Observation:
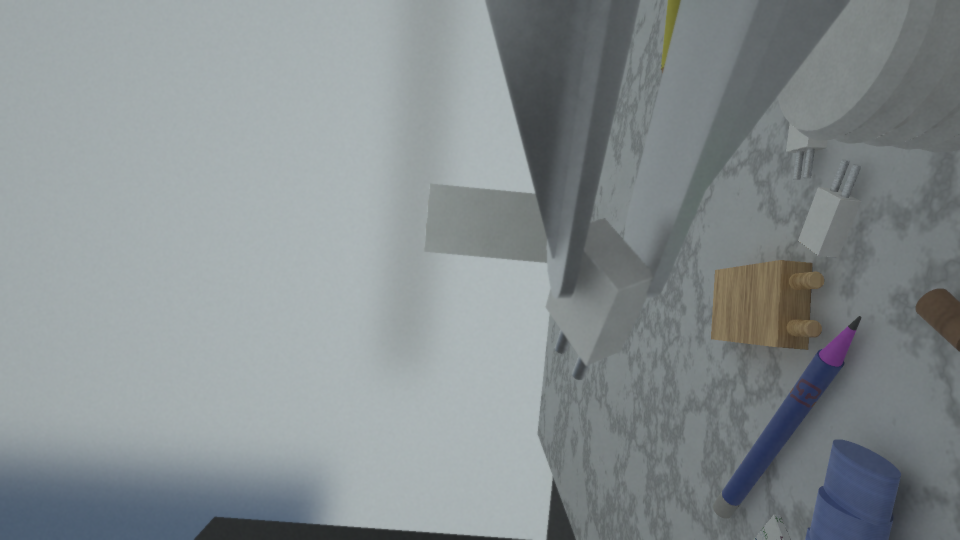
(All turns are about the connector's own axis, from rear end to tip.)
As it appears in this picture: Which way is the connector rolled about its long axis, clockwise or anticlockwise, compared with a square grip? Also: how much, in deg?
Anticlockwise, 25°
